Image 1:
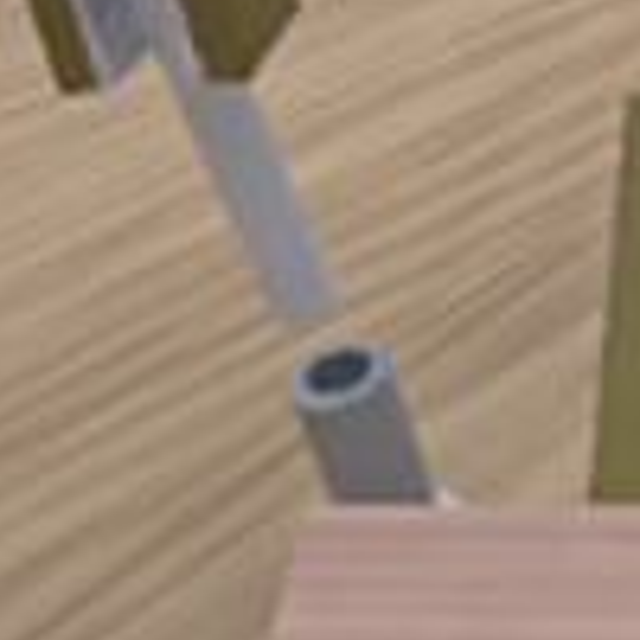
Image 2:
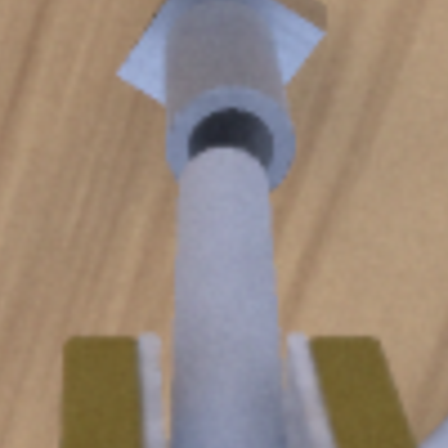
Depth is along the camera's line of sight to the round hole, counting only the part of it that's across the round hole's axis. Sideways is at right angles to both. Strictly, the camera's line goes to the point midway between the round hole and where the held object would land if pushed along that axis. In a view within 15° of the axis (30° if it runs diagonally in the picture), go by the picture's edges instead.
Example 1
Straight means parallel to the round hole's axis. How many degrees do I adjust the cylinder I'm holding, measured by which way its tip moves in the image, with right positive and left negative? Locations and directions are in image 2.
-2°

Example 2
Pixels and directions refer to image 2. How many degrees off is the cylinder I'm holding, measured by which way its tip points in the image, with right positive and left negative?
2°

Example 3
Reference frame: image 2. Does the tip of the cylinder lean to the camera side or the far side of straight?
It leans to the camera side, by 2°.

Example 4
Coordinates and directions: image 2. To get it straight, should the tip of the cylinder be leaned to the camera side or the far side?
Lean it 2° to the far side.

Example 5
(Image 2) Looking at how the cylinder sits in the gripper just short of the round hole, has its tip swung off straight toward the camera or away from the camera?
Its tip has swung 2° toward the camera.

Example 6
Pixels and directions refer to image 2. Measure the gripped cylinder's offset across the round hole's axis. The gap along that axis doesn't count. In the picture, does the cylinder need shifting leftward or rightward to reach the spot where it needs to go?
It needs shifting rightward.
